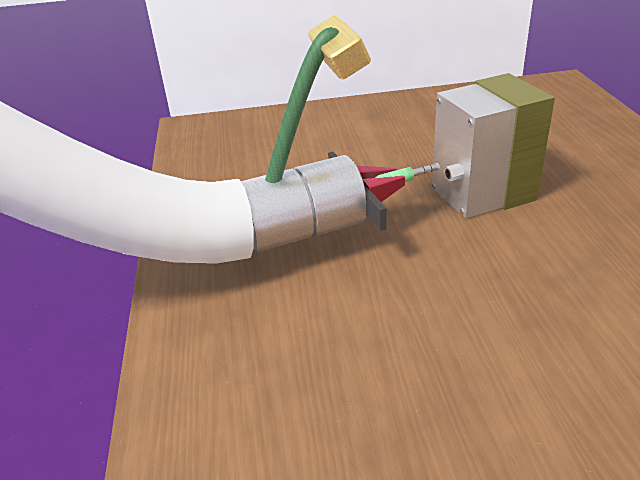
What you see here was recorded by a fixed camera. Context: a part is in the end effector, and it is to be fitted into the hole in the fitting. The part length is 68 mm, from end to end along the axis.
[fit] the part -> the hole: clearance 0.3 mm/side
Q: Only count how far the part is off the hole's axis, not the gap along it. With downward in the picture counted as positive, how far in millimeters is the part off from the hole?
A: -9.4 mm

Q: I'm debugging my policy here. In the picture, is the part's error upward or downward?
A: Upward

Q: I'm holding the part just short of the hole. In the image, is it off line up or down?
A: up
